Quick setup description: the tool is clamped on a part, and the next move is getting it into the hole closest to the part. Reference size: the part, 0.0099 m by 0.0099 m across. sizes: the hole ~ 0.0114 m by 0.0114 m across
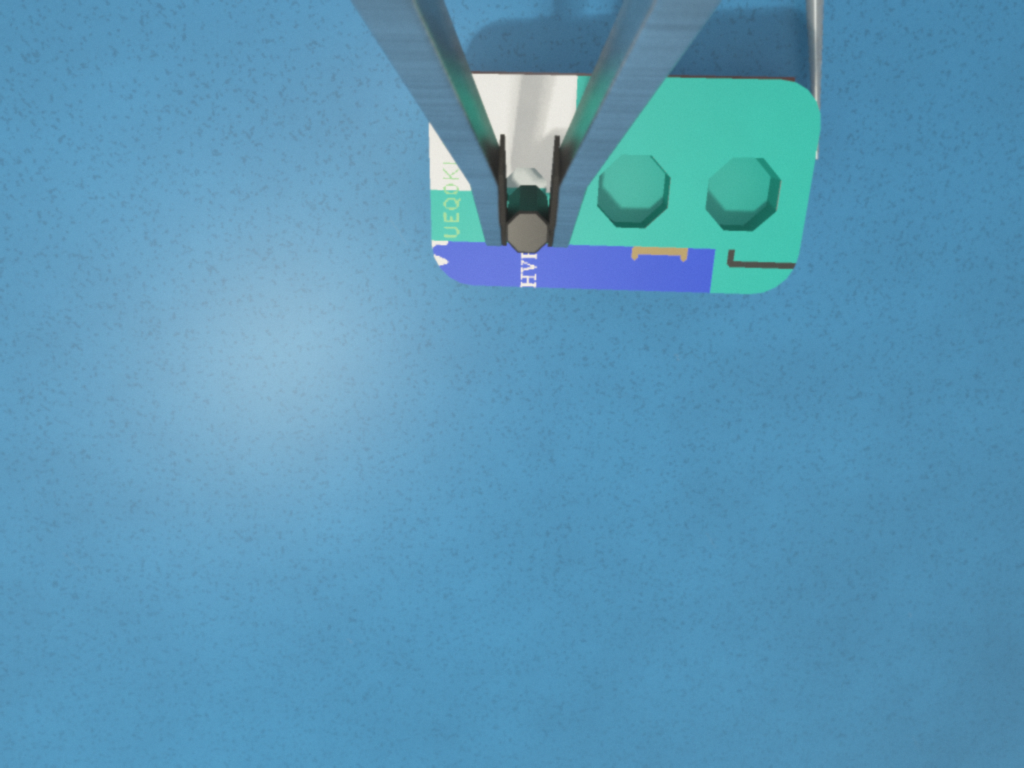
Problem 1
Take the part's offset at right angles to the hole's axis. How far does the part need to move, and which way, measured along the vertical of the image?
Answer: 2.3 mm toward the top
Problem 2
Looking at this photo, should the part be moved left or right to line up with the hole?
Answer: It should be moved left.
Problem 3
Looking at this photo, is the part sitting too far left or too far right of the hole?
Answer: It's sitting too far right.
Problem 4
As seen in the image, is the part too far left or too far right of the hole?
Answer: Too far right
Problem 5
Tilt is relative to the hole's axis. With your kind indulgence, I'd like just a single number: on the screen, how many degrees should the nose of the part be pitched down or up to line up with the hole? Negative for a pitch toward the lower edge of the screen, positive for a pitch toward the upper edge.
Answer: -6.8°
